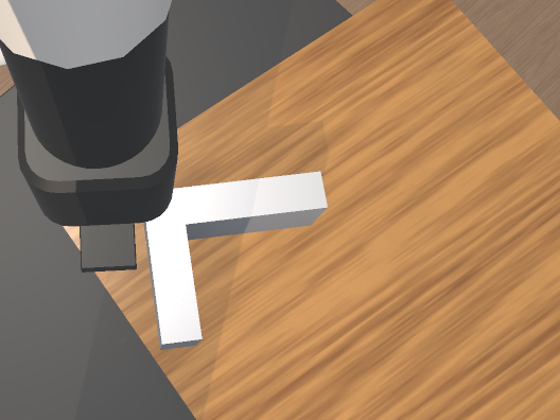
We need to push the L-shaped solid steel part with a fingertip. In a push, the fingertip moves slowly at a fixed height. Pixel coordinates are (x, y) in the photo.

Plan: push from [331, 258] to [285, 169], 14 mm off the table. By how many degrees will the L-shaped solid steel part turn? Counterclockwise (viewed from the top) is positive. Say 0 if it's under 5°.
30
